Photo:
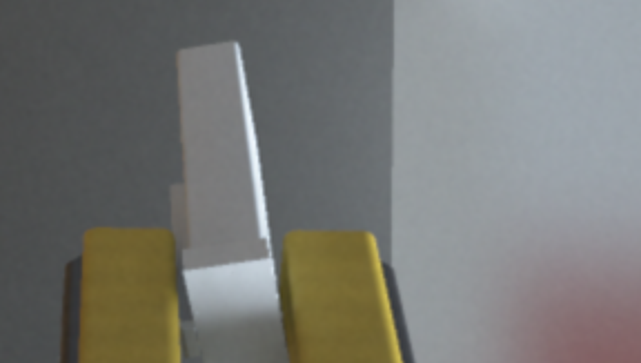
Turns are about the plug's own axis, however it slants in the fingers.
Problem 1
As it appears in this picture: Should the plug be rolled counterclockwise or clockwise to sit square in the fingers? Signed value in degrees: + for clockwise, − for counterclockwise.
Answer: 12
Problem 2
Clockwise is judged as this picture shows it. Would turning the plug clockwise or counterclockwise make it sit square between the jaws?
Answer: clockwise
